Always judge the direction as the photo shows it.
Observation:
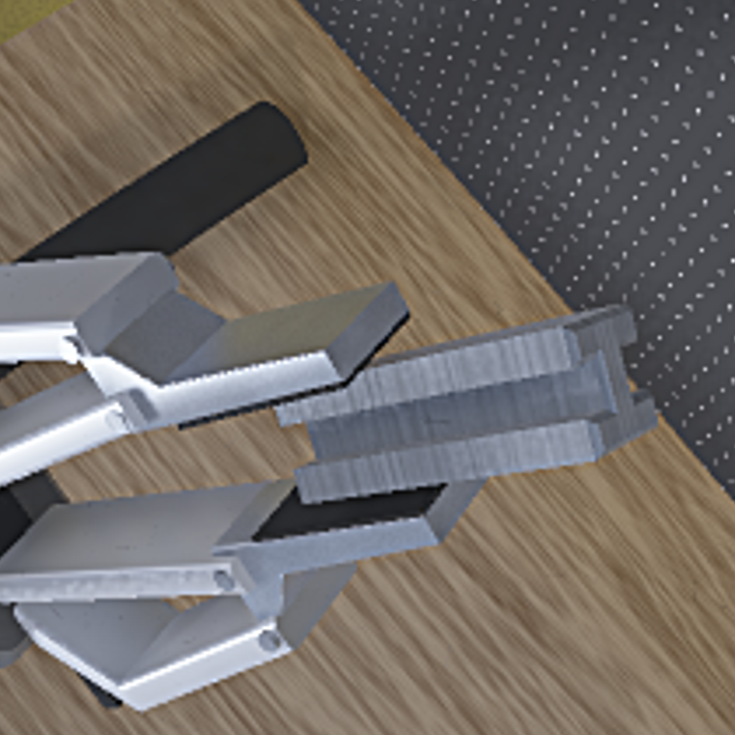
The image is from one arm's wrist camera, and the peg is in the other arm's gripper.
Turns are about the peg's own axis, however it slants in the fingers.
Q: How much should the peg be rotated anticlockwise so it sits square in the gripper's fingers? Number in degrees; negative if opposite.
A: 20
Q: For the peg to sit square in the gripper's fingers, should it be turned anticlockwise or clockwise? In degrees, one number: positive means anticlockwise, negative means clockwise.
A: 20
